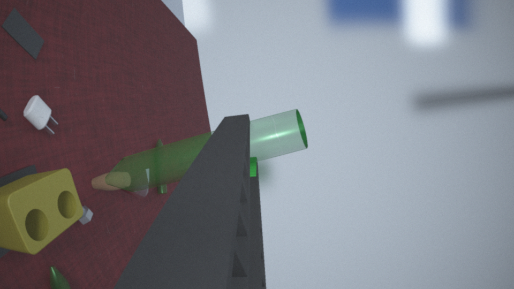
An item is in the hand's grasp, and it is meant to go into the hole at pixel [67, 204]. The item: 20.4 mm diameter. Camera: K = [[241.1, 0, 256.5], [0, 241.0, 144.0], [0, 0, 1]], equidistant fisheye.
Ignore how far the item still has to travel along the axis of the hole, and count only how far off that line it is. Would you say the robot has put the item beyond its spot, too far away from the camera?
No

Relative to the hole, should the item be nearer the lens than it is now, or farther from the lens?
Farther

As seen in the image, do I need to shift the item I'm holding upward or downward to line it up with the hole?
downward

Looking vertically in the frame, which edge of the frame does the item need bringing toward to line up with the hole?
The bottom edge

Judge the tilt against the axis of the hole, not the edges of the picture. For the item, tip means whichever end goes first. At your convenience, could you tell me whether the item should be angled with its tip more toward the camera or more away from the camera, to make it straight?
Toward

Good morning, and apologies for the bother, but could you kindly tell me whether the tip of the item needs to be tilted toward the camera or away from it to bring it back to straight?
Toward

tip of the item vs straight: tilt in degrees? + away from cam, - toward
+3°

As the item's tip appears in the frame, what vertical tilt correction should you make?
Tip tilted up
